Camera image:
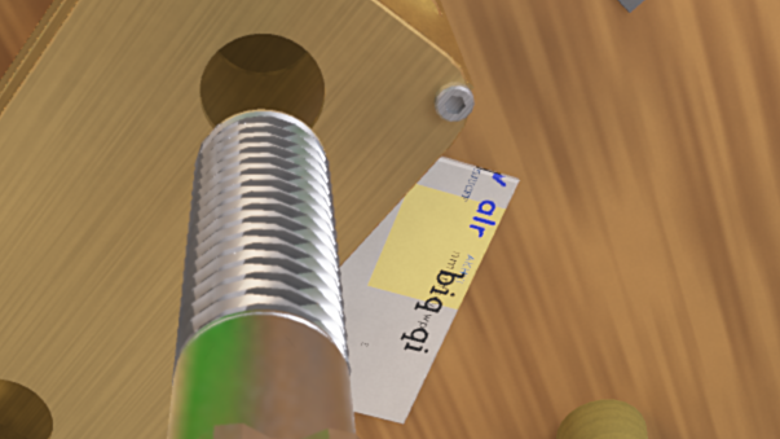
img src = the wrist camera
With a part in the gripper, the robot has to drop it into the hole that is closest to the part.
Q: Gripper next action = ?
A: It's lined up and straight, so push it straight in.
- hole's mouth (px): (262, 93)
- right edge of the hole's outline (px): (325, 94)
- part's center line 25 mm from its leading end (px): (262, 255)
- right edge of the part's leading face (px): (323, 168)
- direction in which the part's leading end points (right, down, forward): [0.00, -0.53, 0.85]
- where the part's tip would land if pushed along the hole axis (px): (262, 92)
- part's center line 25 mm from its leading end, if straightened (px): (262, 254)
